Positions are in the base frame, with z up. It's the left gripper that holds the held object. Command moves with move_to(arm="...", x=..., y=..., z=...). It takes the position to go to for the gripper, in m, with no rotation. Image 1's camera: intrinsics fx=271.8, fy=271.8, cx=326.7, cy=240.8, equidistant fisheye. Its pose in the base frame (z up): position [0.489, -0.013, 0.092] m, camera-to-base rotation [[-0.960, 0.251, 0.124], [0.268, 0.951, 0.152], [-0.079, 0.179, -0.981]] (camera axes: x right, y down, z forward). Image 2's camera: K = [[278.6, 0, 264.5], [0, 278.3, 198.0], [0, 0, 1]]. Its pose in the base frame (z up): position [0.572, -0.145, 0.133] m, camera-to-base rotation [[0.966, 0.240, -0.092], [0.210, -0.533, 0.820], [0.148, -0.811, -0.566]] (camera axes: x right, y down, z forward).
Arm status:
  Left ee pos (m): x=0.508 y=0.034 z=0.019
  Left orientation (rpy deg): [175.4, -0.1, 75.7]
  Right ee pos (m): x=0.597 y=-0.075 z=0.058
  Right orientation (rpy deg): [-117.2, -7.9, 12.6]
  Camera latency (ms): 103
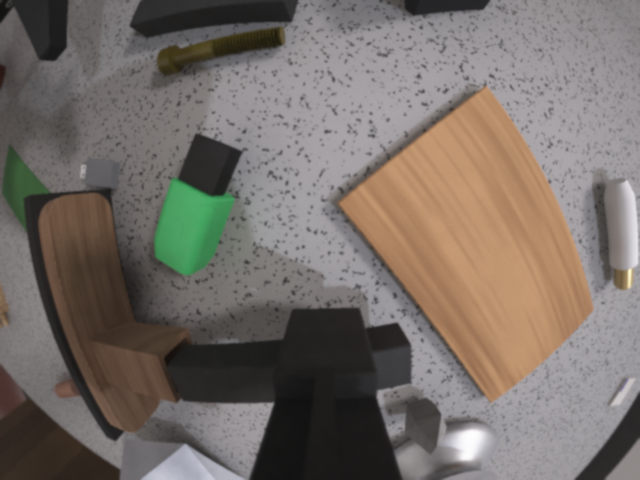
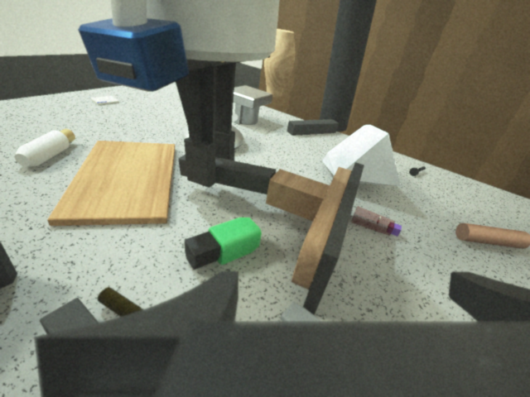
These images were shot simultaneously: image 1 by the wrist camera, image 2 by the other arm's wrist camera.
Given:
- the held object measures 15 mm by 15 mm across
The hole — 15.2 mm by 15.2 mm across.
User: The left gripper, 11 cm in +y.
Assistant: move_to(arm="left", x=0.508, y=0.144, z=0.019)
